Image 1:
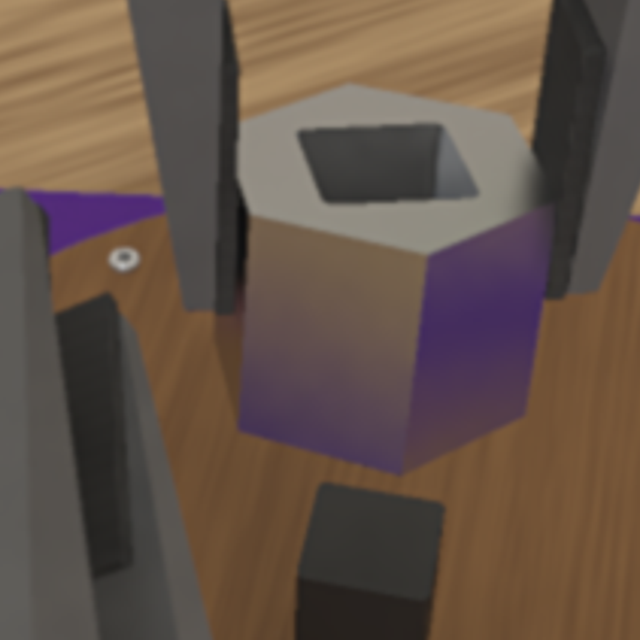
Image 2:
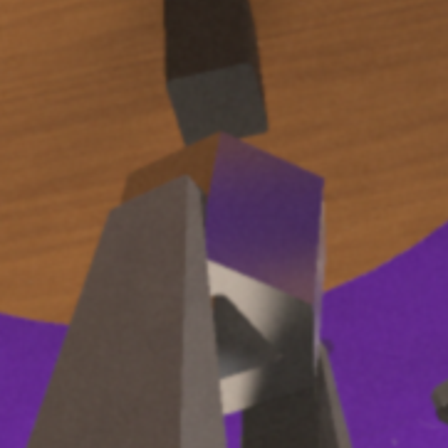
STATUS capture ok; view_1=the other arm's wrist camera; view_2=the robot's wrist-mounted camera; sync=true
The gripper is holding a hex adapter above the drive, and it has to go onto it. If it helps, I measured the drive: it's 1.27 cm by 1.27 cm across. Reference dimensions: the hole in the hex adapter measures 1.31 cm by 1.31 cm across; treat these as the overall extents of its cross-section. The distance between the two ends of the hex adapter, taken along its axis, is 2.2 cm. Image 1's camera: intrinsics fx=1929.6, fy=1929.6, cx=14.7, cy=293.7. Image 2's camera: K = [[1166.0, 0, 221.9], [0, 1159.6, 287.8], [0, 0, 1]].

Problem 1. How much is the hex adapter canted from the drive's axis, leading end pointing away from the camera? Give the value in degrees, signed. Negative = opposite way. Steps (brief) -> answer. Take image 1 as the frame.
If it were straight, the hex adapter would be seen about 45° from end-on
It's seen about 55° from end-on
Its back end leans 55 - 45 = 10° away from the camera, so its leading end points toward the camera
Final answer: -10
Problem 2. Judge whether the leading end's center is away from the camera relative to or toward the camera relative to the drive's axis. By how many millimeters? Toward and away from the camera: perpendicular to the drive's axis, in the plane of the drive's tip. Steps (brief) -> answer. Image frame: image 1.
Image 1: leading end at (364, 377), drive at (371, 539)
Image 2: leading end at (229, 216), drive at (218, 107)
Let g be the gap along the axis, d the offset away from image 1's camera, and s the offset to the right in image 1
s ≈ -1.9 mm
In image 1 it looks 14.3 mm out along the axis: 0.65 g + 0.76 d + 0.01 s = 14.3
In image 2 it looks 0.3 mm across the axis (right is positive): -0.96 d - 0.27 s = 0.3
Solving: g = 21.8 mm, d = 0.2 mm
Final answer: Away, 0.2 mm
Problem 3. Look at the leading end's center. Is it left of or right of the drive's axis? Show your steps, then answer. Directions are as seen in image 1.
Leading end at (364, 377), drive at (371, 539)
Gap along the axis ≈ 21.8 mm
Pushed straight on, it lands at (352, 535)
Its miss has a component of 20.0 px left
Scale that way ≈ 10.43 px/mm
Offset = 20.0 / 10.43 = 1.9 mm
Final answer: Left
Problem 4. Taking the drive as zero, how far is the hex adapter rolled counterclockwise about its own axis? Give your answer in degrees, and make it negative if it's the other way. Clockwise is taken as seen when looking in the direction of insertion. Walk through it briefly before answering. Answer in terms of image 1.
Across its leading end, its midline runs from (225, 384) to (502, 370)
Matched to the drive, that would run from (226, 355) to (506, 400)
So it's rolled about 21° counterclockwise
Final answer: 21
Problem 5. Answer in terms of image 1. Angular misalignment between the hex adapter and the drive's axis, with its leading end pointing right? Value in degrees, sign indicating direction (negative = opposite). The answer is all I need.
-1
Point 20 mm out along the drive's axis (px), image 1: (384, 395)
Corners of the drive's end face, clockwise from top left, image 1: (318, 480), (446, 502), (428, 601), (294, 576)
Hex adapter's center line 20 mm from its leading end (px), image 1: (383, 185)
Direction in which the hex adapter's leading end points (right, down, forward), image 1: [0.02, 0.84, 0.55]
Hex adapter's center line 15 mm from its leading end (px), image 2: (215, 298)
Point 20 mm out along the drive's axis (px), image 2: (225, 196)
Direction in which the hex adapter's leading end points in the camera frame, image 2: [0.12, -0.72, 0.68]
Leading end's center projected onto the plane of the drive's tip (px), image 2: (221, 118)
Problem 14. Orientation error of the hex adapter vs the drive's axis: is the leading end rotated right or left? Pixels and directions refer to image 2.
Right
